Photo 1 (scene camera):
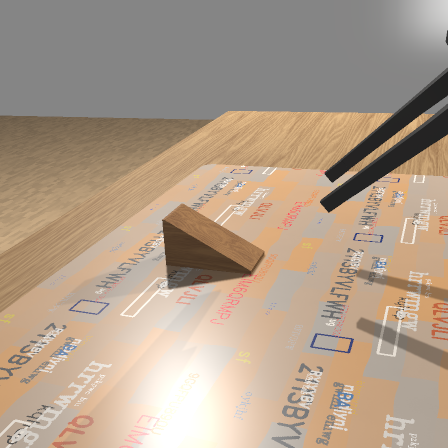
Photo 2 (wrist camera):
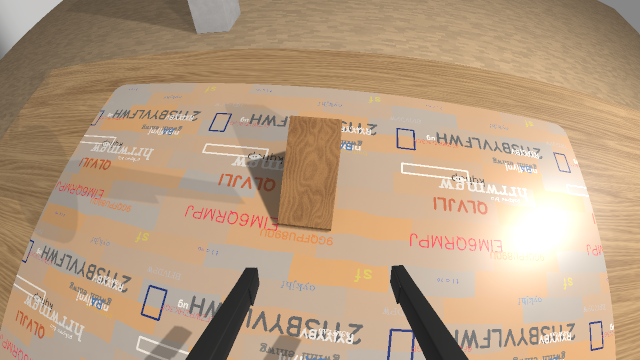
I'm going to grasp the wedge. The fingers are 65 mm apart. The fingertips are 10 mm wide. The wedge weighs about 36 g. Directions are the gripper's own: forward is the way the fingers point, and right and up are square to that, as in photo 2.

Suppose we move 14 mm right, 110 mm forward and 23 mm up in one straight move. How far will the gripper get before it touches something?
About 88 mm

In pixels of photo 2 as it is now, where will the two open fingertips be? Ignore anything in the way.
[299, 171] and [381, 169]
